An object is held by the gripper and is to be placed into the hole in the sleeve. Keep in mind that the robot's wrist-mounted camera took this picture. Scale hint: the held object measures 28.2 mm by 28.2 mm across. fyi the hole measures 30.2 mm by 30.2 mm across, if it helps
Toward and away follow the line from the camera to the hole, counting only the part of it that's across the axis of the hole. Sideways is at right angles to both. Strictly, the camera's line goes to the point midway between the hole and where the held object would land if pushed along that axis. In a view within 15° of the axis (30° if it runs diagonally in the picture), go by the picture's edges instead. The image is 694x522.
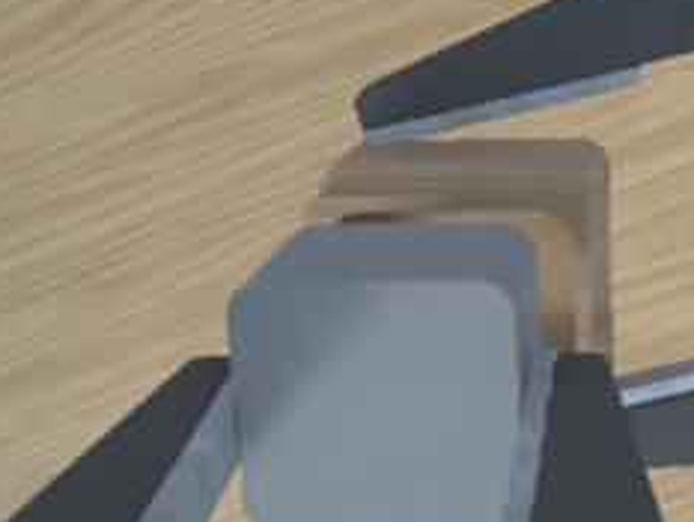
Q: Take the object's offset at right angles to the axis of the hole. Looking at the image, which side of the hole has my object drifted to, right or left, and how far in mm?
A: Left, 3.1 mm
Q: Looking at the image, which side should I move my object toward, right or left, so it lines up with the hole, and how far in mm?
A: Right, 3.1 mm
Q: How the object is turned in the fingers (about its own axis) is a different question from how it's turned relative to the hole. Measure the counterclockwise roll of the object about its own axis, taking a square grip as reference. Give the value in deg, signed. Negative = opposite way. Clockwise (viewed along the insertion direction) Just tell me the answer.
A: 0.0
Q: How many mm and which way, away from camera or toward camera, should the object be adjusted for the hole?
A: 1.3 mm away from the camera.
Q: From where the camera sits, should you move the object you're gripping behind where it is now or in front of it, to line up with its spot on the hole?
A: Behind
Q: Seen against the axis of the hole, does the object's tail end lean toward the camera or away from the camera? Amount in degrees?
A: 0.0°
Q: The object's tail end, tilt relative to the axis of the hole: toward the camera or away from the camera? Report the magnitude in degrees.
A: 0.0°
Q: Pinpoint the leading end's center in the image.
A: [416, 343]
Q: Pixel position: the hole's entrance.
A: [452, 330]
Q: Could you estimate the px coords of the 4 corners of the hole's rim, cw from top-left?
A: [319, 212], [572, 209], [579, 443], [337, 446]
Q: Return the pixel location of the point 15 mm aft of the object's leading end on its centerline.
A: [389, 394]
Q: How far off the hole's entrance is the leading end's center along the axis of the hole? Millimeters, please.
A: 11.5 mm
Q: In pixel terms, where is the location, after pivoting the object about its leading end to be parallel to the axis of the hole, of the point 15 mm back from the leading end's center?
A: [389, 394]
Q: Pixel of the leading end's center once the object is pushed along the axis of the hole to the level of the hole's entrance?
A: [433, 310]
